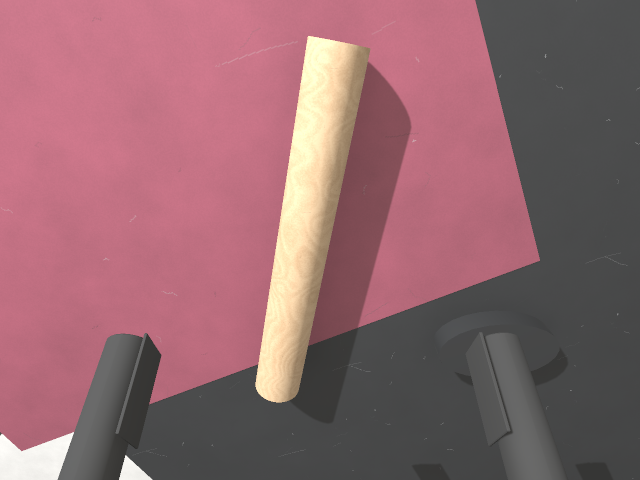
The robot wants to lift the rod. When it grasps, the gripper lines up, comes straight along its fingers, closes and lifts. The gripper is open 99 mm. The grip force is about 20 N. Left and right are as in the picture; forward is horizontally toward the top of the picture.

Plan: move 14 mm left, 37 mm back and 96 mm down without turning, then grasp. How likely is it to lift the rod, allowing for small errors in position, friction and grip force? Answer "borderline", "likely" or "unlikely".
likely

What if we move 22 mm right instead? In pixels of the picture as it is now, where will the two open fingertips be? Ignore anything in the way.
(225, 343) and (540, 342)

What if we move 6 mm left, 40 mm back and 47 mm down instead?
(193, 346) and (410, 346)
